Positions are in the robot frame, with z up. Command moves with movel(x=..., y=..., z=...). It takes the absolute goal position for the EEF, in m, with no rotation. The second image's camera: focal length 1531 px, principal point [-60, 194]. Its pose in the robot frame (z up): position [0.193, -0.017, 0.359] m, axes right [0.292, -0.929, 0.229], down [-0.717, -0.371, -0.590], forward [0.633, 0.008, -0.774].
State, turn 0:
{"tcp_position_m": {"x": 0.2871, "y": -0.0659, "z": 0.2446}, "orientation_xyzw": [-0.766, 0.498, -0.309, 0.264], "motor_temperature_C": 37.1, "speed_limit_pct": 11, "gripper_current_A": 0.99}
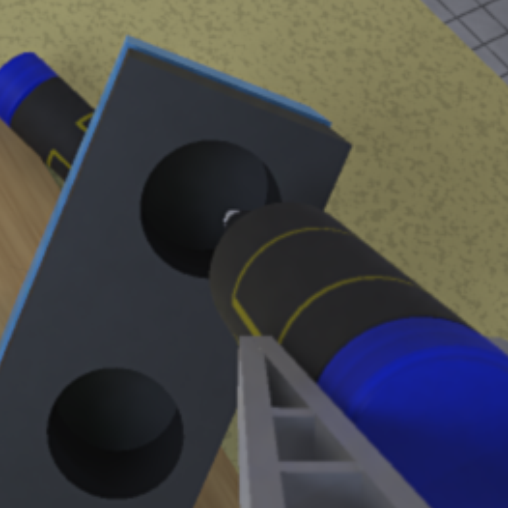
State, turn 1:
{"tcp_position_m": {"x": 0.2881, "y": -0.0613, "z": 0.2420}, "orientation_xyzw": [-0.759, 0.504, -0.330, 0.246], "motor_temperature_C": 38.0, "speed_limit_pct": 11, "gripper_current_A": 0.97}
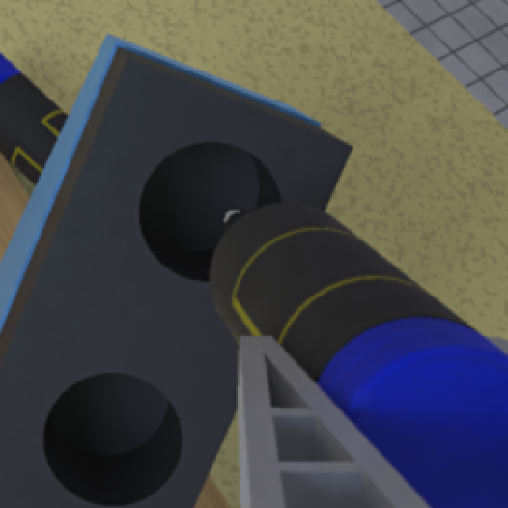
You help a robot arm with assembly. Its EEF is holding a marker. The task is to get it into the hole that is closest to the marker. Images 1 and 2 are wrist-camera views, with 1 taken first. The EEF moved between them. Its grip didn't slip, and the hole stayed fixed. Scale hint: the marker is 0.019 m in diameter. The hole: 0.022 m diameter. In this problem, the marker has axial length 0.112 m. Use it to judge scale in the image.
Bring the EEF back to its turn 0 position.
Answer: movel(x=0.2871, y=-0.0659, z=0.2446)

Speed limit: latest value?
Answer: 11%

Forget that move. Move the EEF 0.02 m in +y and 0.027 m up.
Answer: movel(x=0.2881, y=-0.0413, z=0.2690)
